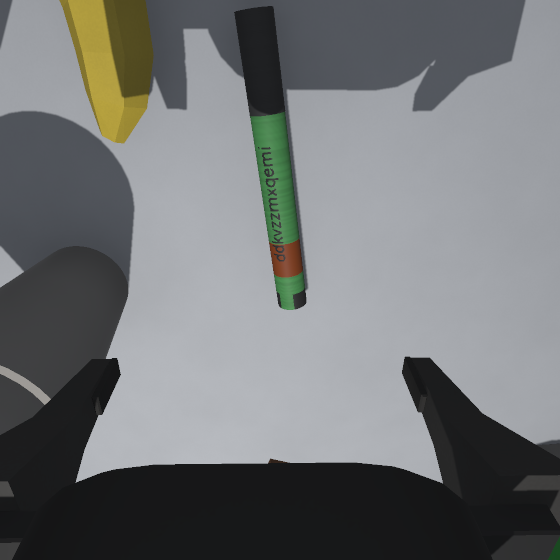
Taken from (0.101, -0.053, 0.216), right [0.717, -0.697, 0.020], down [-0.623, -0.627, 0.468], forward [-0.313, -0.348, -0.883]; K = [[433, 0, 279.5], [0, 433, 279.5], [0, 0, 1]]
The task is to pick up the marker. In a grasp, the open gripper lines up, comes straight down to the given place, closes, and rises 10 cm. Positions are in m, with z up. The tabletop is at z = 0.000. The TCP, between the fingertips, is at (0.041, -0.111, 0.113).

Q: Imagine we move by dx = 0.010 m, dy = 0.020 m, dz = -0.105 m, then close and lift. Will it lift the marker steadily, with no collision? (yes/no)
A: yes

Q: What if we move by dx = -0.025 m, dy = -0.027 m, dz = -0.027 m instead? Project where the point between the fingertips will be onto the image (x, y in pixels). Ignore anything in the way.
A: (267, 394)

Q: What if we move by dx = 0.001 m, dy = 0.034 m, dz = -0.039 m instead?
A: (196, 239)
